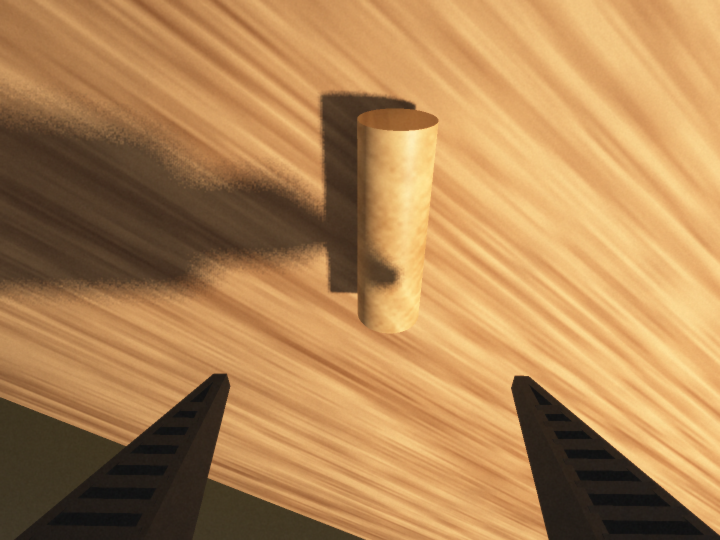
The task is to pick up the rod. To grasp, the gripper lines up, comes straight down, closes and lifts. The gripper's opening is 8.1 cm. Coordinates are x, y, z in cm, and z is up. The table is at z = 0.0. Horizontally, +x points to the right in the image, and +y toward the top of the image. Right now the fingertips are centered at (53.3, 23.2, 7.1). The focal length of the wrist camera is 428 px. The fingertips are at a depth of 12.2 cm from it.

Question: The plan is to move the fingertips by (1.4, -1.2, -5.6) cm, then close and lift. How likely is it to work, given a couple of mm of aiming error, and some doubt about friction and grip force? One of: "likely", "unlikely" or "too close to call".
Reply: likely
